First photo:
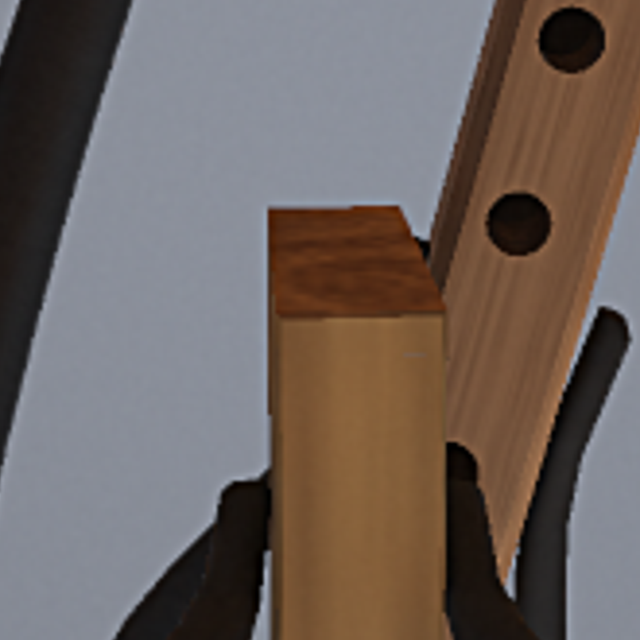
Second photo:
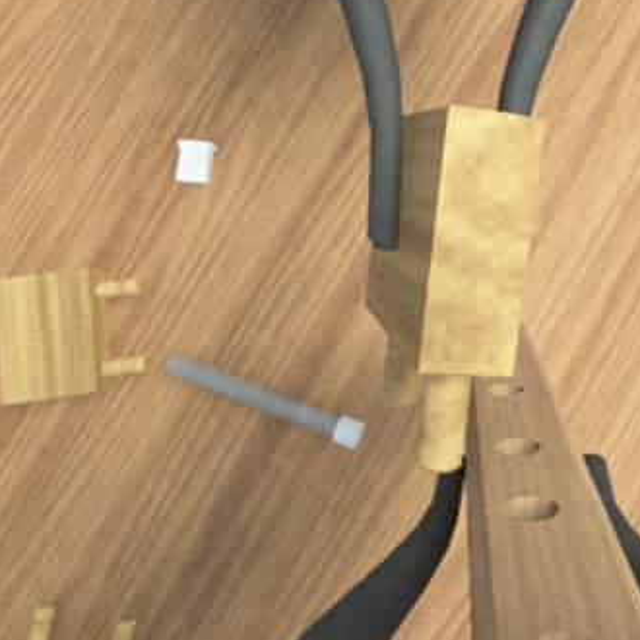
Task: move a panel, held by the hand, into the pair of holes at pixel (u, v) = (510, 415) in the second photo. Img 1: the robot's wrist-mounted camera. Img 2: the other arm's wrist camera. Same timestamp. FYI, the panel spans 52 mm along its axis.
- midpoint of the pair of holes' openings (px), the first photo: (482, 349)
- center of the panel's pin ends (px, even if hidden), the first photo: (325, 376)
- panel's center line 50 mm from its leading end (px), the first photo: (360, 584)
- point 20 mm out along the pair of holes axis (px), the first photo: (487, 412)
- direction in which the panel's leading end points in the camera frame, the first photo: [-0.09, -0.14, 0.99]
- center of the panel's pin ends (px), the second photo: (416, 430)
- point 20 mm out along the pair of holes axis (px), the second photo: (510, 305)
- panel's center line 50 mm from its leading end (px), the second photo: (451, 131)
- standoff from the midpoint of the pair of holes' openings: 0.6 mm
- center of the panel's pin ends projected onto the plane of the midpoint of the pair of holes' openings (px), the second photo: (416, 434)
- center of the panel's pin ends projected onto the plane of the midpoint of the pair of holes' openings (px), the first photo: (325, 374)

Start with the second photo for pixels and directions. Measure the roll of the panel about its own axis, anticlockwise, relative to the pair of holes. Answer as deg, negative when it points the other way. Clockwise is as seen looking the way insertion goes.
14.9

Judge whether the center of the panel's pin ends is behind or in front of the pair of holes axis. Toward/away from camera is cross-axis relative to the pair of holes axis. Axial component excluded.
in front

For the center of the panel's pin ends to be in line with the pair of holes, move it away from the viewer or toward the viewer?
away

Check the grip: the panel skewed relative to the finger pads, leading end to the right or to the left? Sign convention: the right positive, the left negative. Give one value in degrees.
-4.3

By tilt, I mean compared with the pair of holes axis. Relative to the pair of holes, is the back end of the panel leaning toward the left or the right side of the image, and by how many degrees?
Toward the right side, 7.6 degrees

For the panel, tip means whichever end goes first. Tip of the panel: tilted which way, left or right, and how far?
7.6° to the left

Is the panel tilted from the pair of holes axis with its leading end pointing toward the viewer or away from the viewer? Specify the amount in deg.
toward, 1.5 deg

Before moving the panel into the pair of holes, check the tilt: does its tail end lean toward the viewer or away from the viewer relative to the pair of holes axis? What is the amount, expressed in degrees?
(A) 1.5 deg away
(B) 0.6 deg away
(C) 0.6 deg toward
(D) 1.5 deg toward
A

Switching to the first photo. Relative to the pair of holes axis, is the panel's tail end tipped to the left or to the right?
right

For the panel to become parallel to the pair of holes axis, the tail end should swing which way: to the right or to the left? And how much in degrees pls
left, 7.8 deg
